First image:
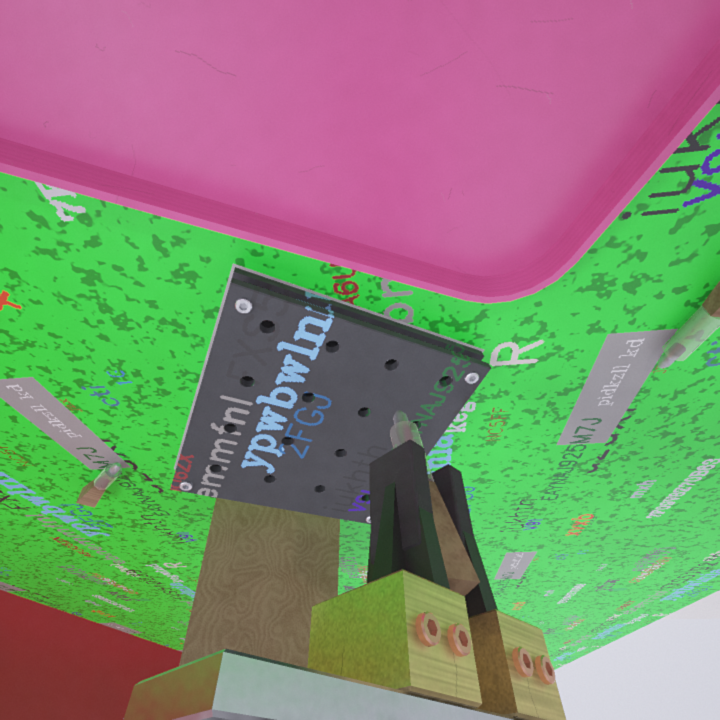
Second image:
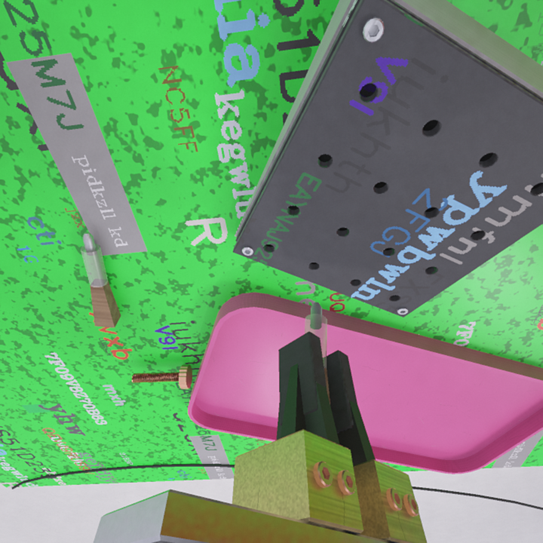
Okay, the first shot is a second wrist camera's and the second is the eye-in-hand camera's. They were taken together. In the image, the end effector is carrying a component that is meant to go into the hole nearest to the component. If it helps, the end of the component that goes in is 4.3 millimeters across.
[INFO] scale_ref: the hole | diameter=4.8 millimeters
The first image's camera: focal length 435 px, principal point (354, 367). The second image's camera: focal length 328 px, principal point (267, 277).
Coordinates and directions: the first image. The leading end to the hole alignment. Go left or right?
Right
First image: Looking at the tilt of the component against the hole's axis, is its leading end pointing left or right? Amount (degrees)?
0°
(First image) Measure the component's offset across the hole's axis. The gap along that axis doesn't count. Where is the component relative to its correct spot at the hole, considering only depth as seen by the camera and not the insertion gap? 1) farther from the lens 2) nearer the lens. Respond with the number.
1
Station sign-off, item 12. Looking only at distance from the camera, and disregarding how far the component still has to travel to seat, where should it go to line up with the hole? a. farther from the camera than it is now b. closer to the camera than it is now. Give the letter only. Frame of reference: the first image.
b
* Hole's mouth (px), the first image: (391, 365)
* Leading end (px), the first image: (398, 412)
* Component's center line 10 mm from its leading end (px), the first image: (405, 436)
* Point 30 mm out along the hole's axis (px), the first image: (408, 425)
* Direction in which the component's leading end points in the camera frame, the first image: [-0.11, -0.60, 0.79]
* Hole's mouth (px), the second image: (313, 266)
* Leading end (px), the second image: (316, 303)
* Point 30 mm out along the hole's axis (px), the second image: (311, 323)
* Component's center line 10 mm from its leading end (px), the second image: (315, 324)
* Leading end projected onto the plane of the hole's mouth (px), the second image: (317, 263)
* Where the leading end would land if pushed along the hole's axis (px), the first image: (387, 370)
